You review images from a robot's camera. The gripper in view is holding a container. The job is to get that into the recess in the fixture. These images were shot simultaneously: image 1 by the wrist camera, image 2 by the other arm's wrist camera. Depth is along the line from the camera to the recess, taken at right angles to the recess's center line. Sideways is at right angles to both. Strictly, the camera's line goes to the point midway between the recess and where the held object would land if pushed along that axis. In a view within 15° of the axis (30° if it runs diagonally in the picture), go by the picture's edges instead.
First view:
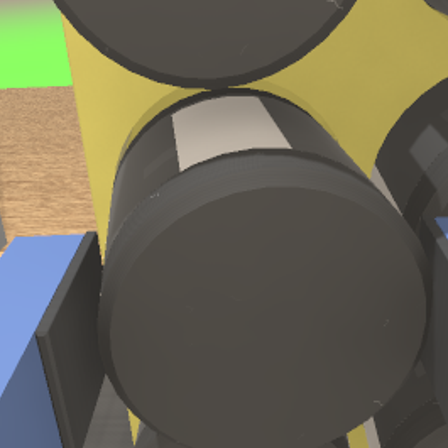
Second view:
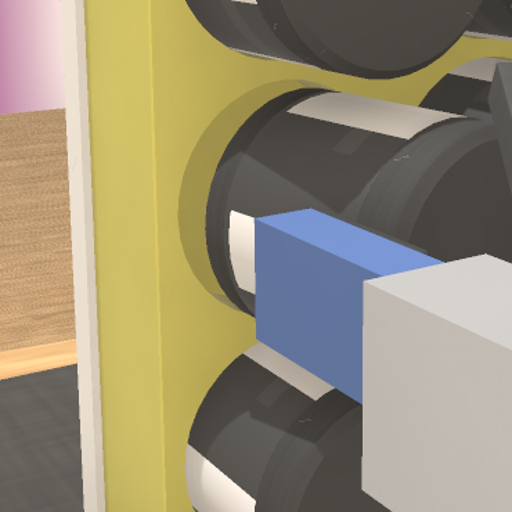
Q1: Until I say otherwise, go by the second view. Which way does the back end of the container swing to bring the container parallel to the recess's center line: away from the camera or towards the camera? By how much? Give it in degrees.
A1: towards, 7°
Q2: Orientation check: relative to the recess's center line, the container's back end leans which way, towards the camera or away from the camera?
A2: away
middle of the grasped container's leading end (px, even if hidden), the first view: [229, 206]
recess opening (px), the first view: [230, 198]
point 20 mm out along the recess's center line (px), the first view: [228, 233]
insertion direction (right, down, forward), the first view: [0.04, -0.52, 0.85]
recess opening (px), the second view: [285, 198]
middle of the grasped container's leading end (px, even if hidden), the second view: [295, 204]
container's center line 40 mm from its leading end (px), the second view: [430, 247]
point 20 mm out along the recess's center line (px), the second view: [336, 219]
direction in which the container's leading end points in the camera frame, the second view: [-0.60, -0.16, 0.78]
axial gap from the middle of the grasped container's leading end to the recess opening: 5 mm
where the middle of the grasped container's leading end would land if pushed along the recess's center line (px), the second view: [284, 199]
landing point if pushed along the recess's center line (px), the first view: [230, 199]
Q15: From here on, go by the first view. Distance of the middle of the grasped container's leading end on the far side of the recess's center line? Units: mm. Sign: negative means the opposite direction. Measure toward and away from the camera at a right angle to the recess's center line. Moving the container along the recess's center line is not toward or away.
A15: 0
